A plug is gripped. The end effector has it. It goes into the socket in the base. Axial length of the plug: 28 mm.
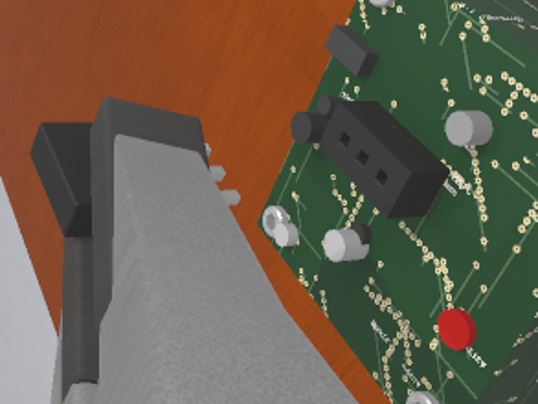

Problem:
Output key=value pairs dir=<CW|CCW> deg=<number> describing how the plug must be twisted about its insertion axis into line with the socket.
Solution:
dir=CCW deg=6

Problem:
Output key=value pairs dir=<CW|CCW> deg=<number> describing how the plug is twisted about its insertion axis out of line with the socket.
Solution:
dir=CW deg=6

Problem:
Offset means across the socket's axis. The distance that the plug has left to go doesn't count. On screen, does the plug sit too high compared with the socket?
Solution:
No

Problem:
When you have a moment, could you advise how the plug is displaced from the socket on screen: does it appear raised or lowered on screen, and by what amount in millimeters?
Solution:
Lowered, 1.5 mm

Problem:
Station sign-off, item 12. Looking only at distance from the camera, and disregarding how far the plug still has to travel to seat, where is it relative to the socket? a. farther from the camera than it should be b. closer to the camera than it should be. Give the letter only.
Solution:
a

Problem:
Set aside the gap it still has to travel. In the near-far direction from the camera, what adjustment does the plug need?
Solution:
Move it nearer the camera.
